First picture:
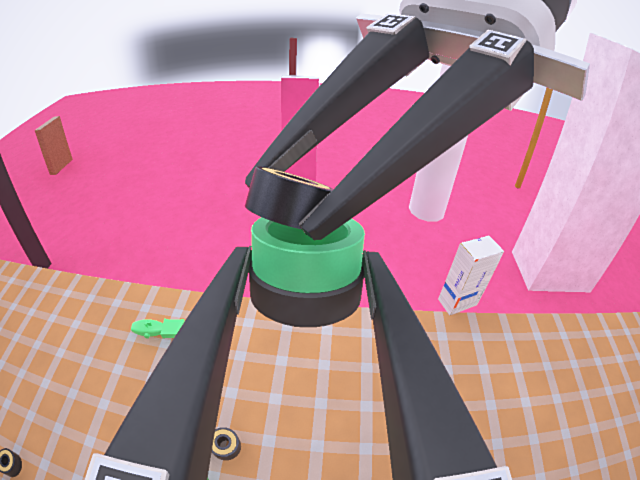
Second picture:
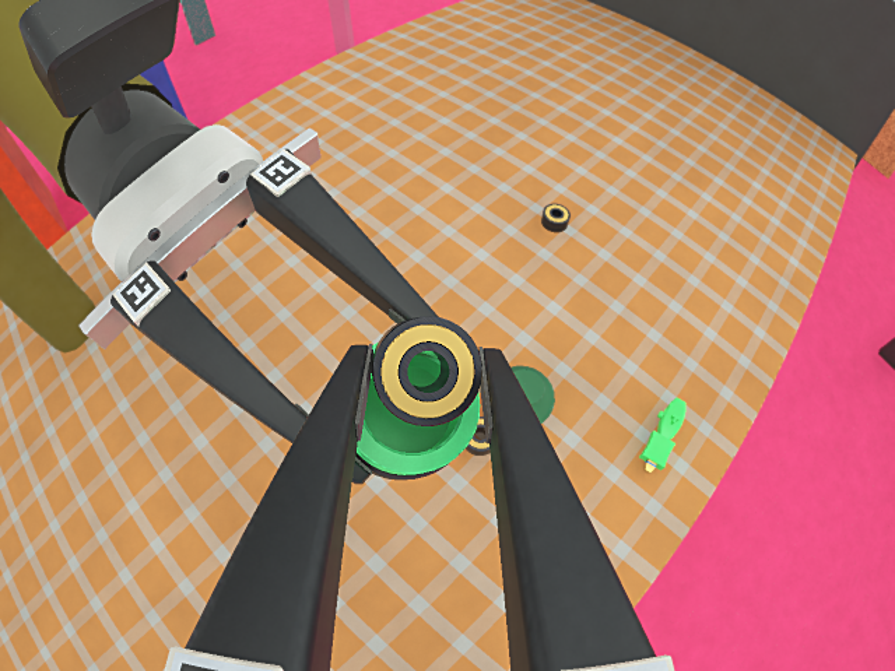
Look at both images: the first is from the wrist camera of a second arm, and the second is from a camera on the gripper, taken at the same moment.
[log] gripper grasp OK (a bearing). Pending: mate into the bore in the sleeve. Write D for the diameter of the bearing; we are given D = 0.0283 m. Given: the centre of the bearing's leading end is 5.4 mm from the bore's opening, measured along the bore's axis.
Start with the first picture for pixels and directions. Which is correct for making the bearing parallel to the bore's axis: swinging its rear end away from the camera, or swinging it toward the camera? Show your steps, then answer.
If it were straight, the bearing would be seen about 70° from end-on
It's seen about 80° from end-on
Its rear end leans 80 - 70 = 10° away from the camera, so its leading end points toward the camera
=> Toward
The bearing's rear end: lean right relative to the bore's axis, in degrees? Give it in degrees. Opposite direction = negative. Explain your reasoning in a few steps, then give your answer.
Leading end at (284, 216)
10 mm back along its center line: (293, 188)
If it were straight, that would be at (285, 188)
The difference has a component of 7.8 px right
At about 2.99 px/mm, that's 7.8 / 2.99 = 2.6 mm
Its rear end leans asin(2.6 / 10) = 15° that way, so its leading end points left
=> 15
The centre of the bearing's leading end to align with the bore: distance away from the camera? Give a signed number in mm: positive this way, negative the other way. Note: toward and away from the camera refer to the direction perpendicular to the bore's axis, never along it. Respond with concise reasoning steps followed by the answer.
The first picture: leading end at (284, 216), bore at (308, 227)
The second picture: leading end at (421, 367), bore at (411, 402)
Let g be the gap along the axis, d the offset away from the first picture's camera, and s the offset to the right in the first picture
s ≈ -8.4 mm
In the first picture it looks 3.3 mm out along the axis: 0.93 g + 0.38 d + 0.01 s = 3.3
In the second picture it looks -4.3 mm across the axis (right is positive): 1.0 d + 0.02 s = -4.3
Solving: g = 5.3 mm, d = -4.1 mm
=> 4.1
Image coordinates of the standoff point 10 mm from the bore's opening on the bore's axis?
(309, 200)
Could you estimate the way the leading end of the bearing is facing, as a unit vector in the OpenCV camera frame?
[-0.30, 0.93, 0.21]
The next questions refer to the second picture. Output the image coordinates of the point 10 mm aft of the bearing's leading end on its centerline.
(426, 370)
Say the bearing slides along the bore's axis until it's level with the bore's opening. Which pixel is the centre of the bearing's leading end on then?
(418, 372)
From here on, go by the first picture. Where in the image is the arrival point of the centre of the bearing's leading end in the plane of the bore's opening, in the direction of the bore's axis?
(284, 231)
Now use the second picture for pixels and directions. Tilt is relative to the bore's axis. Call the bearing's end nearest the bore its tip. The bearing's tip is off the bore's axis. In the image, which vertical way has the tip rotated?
Up
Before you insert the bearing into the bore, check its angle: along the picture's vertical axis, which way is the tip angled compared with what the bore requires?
Up
